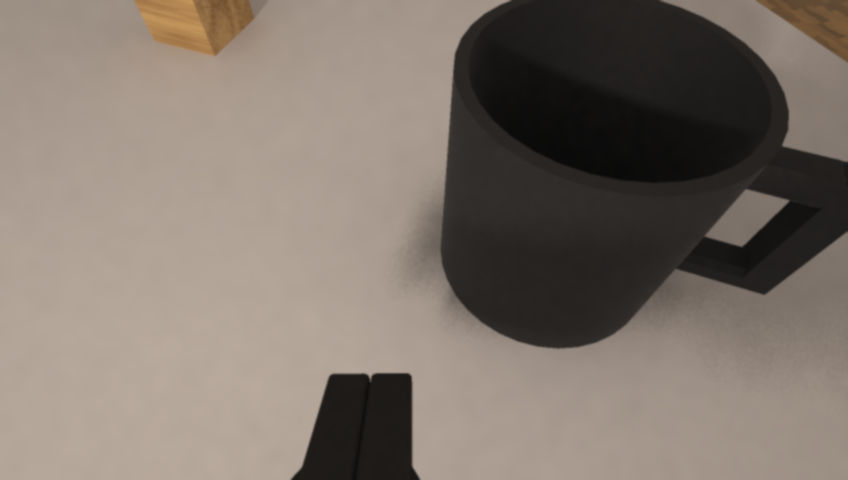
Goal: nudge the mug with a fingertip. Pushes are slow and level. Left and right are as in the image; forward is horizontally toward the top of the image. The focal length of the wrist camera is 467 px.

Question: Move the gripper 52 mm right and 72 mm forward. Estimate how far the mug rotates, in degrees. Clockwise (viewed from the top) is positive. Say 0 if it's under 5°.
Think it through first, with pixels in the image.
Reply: The push goes from (371, 407) to (553, 167).
In the image, it goes mostly up.
The center of mass is at (584, 199). Projected to the push's height, it's at (591, 184).
The push's line passes left of the center of mass.
Pushing up, left of the center of mass, turns it clockwise.
Answer: 19

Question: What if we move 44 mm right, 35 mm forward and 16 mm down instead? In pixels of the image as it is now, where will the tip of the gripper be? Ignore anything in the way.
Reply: (533, 297)

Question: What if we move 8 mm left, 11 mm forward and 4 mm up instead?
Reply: (340, 353)
